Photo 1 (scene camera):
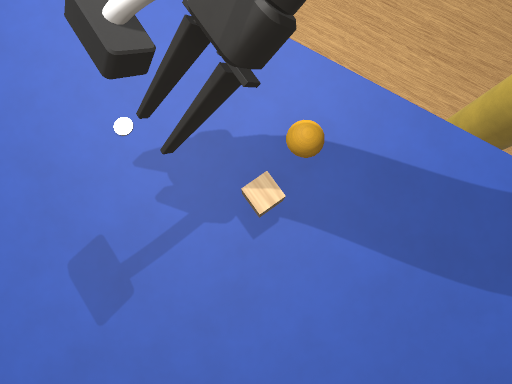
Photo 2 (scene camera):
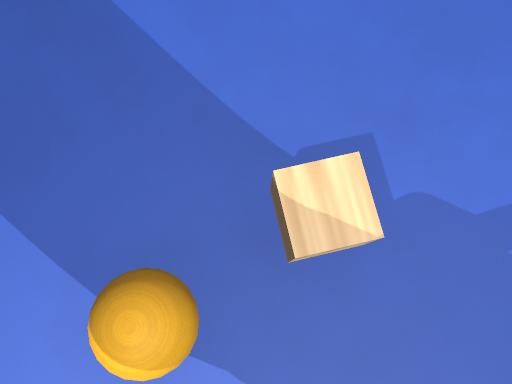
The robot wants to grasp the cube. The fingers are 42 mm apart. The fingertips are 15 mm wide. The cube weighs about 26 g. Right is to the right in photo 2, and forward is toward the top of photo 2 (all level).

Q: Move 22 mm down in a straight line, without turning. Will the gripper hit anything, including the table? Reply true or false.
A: false
